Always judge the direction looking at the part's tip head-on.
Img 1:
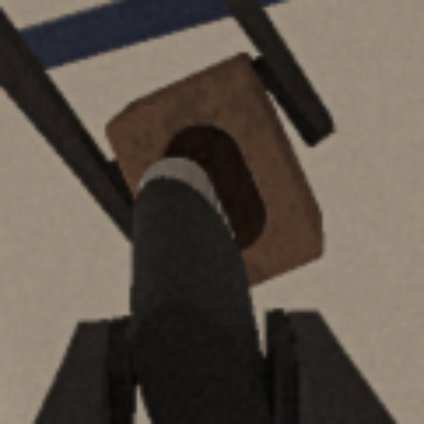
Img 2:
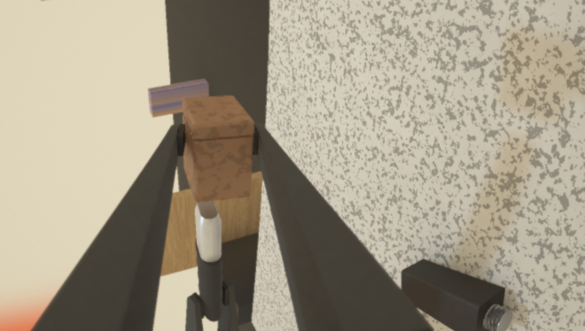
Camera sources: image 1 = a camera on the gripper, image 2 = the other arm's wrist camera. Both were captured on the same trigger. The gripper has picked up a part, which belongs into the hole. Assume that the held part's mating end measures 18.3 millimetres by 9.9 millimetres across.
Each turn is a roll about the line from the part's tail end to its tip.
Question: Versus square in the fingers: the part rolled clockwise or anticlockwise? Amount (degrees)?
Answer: clockwise, 21.3°
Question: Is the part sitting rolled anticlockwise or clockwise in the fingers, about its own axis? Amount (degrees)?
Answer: clockwise, 21.3°
